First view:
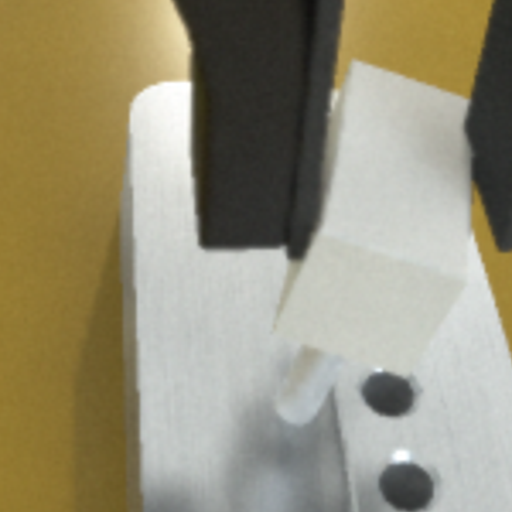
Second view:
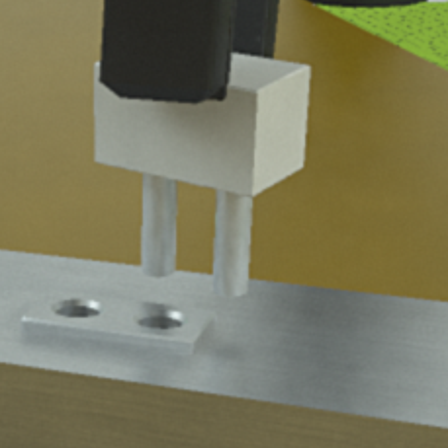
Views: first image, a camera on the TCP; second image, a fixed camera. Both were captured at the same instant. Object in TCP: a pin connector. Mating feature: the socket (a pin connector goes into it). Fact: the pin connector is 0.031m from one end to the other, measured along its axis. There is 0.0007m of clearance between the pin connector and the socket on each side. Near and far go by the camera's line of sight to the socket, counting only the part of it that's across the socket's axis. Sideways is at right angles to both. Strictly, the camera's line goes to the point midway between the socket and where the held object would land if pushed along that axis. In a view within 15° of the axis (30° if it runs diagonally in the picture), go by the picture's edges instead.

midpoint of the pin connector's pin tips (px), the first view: (304, 363)
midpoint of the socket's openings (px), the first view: (399, 435)
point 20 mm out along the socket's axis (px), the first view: (456, 322)
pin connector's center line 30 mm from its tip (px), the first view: (403, 165)
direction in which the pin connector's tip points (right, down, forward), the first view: [-0.18, 0.69, 0.70]
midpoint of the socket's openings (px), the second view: (118, 313)
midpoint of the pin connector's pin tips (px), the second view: (193, 280)
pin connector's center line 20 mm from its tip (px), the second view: (197, 144)
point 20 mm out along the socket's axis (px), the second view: (123, 172)
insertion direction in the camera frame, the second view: [0.01, 0.90, 0.44]
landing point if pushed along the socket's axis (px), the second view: (192, 297)
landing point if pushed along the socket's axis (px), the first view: (299, 376)
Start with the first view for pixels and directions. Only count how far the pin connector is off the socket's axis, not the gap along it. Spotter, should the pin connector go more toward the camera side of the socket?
Yes
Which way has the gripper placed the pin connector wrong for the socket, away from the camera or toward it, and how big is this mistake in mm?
Away from the camera, 2.0 mm.
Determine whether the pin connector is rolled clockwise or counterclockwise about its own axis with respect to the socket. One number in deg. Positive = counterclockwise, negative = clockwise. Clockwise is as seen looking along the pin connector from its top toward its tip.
-17
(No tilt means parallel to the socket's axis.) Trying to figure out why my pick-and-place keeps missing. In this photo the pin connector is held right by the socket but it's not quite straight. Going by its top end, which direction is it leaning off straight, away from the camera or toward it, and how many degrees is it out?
Away from the camera, 3°
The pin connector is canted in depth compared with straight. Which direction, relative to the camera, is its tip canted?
Toward the camera
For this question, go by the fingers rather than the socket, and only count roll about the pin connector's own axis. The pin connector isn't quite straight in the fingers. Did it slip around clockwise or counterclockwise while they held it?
It slipped around clockwise, 17 degrees.
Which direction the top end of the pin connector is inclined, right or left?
It is inclined to the right.
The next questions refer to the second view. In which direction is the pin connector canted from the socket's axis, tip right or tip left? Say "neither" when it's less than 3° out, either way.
neither
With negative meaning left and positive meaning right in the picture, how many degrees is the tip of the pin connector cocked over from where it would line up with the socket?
2°
